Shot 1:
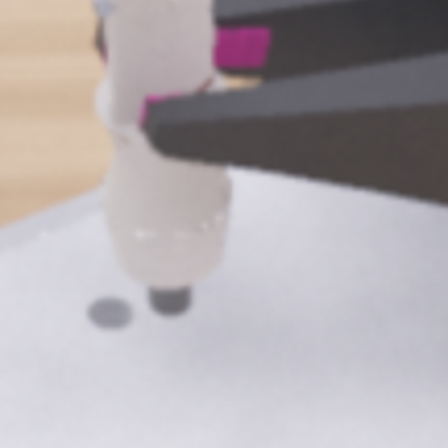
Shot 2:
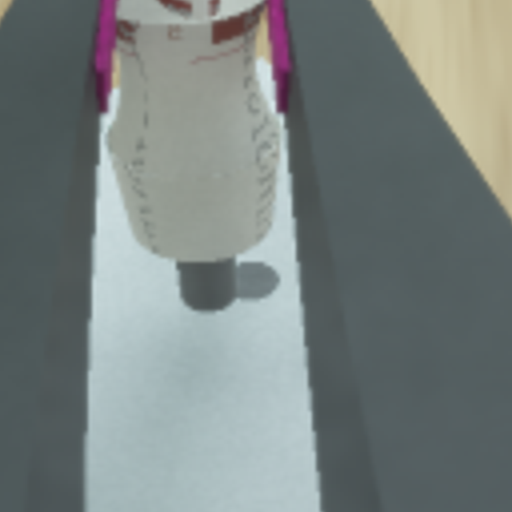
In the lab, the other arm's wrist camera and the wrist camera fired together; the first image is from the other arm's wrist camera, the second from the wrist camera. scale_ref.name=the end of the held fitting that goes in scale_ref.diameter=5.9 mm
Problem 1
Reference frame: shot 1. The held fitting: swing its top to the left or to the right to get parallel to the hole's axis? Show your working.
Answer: Tip at (170, 301)
30 mm back along its center line: (163, 126)
If it were straight, that would be at (185, 121)
The difference has a component of 21.5 px to the left
At about 8.45 px/mm, that's 21.5 / 8.45 = 2.5 mm
Its top leans asin(2.5 / 30) = 5° that way, so its tip points to the right
Answer: right

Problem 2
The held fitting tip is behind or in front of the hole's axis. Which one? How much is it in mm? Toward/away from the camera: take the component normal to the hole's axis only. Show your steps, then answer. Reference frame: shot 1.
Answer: Shot 1: tip at (170, 301), hole at (110, 313)
Shot 2: tip at (209, 295), hole at (250, 280)
Let g be the gap along the axis, d the offset away from shot 1's camera, and s the offset to the right in shot 1
s ≈ 7.7 mm
In shot 1 it looks 1.9 mm out along the axis: 0.71 g + 0.7 d - 0.01 s = 1.9
In shot 2 it looks -1.3 mm out along the axis: 0.72 g - 0.24 d - 0.65 s = -1.3
Solving: g = 4.5 mm, d = -1.8 mm
Answer: 1.8 mm in front

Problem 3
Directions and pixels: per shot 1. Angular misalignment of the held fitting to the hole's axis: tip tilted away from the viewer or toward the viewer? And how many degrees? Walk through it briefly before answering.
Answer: If it were straight, the held fitting would be seen about 46° from end-on
It's seen about 44° from end-on
Its top leans 46 - 44 = 2° toward the viewer, so its tip points away from the viewer
Answer: 2° away
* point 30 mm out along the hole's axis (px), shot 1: (120, 137)
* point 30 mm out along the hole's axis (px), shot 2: (234, 49)
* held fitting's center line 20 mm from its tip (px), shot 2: (193, 129)
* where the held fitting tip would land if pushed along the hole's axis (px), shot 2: (212, 325)
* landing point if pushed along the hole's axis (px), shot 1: (168, 326)

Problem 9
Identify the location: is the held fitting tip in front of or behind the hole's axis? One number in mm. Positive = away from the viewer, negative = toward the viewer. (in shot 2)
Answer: -6.5

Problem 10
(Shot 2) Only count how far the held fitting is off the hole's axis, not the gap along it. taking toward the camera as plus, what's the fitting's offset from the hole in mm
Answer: +6.5 mm
